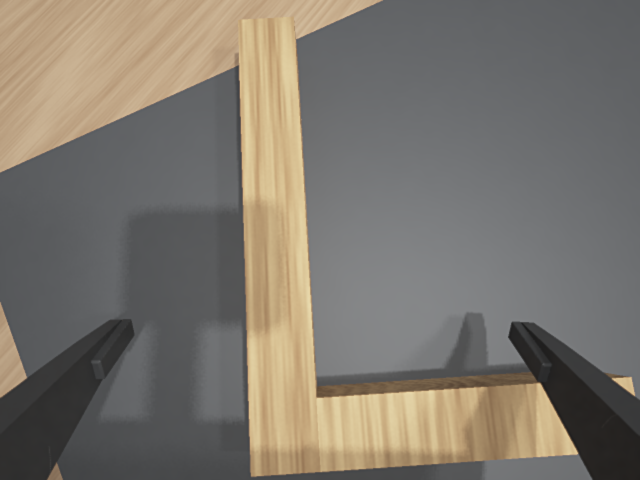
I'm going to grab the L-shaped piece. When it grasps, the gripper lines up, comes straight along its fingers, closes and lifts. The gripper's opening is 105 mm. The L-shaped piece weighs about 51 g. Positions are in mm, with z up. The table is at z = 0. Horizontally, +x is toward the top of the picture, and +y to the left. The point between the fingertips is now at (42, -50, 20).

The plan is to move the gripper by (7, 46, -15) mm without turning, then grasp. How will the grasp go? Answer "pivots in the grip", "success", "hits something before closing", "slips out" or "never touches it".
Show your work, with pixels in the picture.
Open fingertips: (12, 302) and (341, 304)
Their height above the table: 5 mm
Way in: clear.
The fingers overlap it by 21 mm from their tips.
Width at the pads: 18 mm
Once gripped, the pads press on it head-on.
Weight: about 51 g
Center of mass: (346, 296)
The pads can hold that.
Answer: success

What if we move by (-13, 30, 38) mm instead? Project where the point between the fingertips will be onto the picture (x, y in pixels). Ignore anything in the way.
(155, 403)

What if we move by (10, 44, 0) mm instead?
(166, 290)

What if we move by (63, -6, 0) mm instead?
(340, 119)
